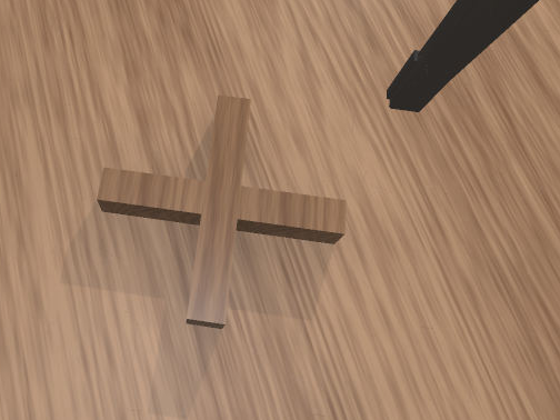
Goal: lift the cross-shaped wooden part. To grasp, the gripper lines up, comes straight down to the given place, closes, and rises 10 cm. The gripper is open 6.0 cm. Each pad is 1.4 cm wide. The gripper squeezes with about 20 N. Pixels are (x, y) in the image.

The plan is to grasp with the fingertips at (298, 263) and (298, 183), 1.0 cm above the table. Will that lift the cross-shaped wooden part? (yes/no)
yes
